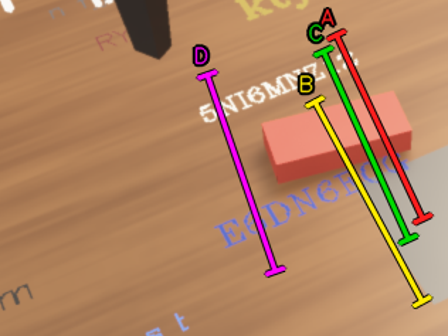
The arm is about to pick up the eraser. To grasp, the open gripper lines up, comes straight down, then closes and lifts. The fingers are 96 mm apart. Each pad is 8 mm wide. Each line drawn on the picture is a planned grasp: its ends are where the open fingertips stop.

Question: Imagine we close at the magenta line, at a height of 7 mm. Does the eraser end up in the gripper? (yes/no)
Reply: no
